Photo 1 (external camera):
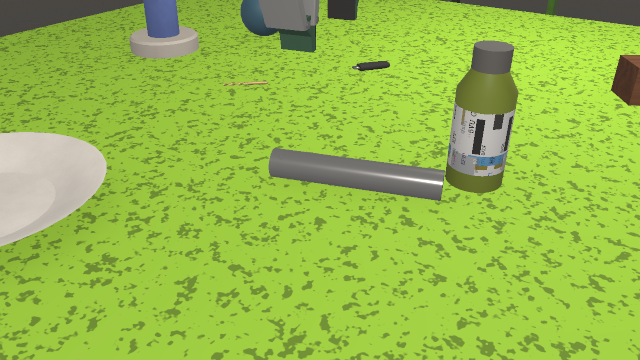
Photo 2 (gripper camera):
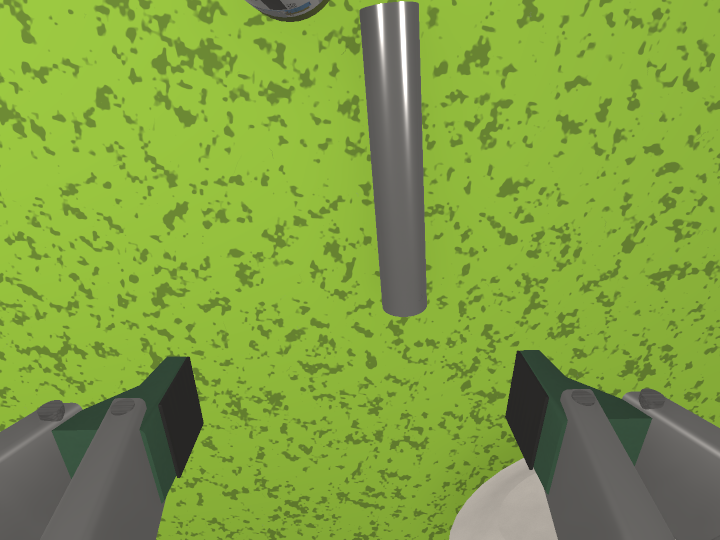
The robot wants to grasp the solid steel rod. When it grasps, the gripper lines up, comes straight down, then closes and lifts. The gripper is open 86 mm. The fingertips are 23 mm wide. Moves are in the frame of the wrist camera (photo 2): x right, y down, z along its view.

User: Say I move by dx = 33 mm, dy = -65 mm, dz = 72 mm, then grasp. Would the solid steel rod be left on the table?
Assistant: Yes

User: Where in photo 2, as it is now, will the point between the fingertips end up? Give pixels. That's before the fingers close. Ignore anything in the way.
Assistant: (430, 196)

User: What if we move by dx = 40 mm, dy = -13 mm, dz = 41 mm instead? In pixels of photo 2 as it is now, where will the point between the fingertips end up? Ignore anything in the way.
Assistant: (462, 321)

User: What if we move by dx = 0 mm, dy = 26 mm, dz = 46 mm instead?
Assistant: (356, 421)

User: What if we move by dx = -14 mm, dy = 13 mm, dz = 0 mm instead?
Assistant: (305, 434)

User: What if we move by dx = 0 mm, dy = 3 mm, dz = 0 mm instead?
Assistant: (354, 397)

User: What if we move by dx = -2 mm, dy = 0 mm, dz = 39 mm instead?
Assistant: (349, 357)

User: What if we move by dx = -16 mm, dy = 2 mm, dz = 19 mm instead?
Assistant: (305, 379)

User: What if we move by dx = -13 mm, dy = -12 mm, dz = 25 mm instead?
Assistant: (318, 332)

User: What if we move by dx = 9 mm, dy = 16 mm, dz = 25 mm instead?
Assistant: (381, 413)
